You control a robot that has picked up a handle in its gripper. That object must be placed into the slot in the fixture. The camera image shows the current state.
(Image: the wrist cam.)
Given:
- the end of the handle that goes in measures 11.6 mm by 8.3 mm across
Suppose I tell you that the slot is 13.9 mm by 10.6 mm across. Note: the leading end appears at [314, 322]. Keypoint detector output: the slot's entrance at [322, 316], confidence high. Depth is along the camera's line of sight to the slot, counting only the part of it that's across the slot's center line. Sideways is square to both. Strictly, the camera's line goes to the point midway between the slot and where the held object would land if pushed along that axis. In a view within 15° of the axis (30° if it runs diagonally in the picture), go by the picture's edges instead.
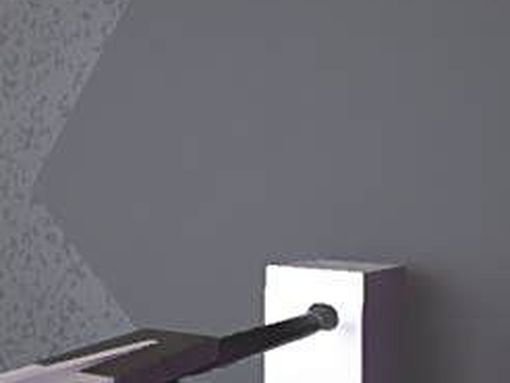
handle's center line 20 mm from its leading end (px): [276, 335]
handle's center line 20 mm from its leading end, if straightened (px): [285, 331]
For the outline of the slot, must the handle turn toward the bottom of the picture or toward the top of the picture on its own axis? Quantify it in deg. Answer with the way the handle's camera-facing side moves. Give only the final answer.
26° down
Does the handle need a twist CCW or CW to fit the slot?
It needs a 26° twist CW.
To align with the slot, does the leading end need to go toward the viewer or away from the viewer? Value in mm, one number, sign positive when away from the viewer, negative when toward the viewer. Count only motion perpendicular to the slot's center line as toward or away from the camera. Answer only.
3
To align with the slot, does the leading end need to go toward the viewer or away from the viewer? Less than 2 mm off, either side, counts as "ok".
away
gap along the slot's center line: 12 mm
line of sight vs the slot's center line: 29°
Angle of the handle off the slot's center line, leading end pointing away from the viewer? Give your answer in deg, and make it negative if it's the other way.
-11
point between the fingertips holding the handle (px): [180, 367]
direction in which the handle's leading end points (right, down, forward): [0.68, -0.04, 0.74]
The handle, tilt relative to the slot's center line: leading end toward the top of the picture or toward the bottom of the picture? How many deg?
1° up
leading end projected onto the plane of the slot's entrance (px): [329, 318]
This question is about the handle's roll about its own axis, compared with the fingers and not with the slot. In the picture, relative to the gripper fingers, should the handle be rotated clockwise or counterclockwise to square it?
It should be rotated clockwise.
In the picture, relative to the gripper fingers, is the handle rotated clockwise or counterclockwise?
It's rotated counterclockwise.
